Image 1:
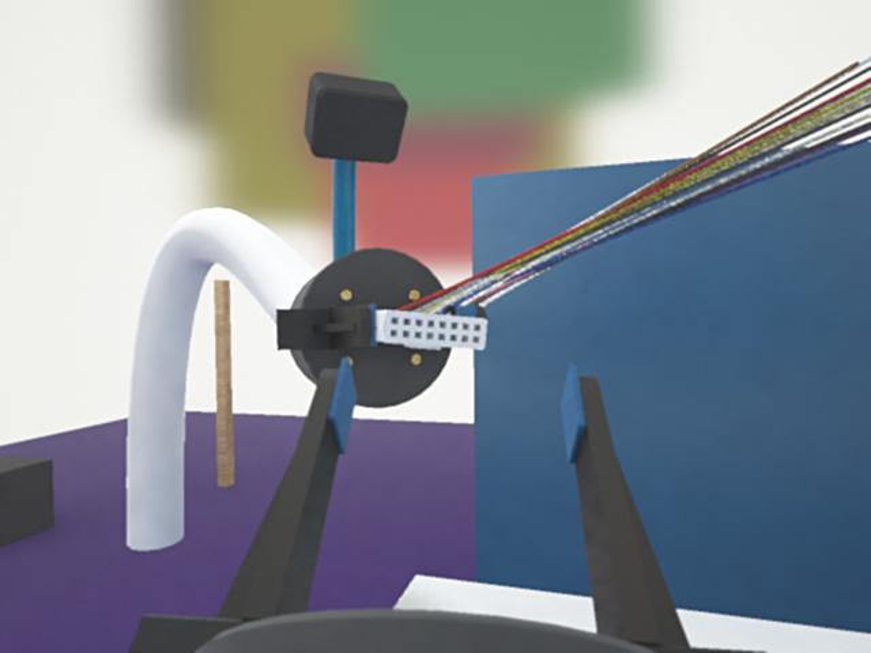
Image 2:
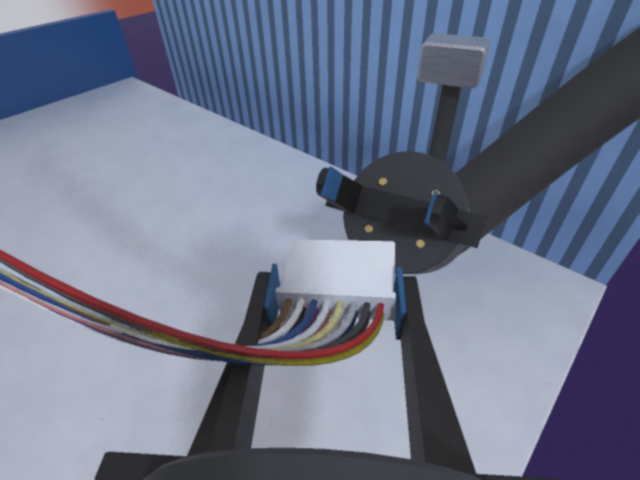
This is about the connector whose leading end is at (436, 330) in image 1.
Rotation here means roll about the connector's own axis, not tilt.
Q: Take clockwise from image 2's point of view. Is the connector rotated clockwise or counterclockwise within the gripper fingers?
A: counterclockwise
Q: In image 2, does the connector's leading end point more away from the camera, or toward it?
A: away
